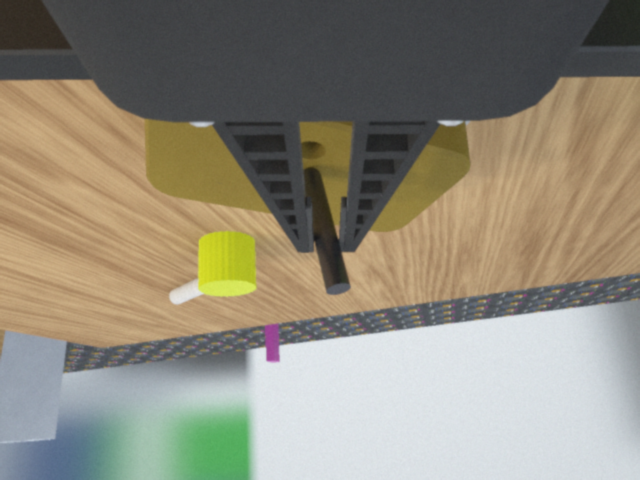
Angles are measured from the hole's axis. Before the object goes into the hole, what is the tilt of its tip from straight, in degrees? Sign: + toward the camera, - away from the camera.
-7.6°

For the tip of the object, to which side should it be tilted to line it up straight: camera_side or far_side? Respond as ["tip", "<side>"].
["tip", "camera_side"]

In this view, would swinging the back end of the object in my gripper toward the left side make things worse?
No

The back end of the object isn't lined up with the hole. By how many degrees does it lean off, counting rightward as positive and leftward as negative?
+12.9°

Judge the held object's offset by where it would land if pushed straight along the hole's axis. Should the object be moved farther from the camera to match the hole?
No

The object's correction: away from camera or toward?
Toward the camera.
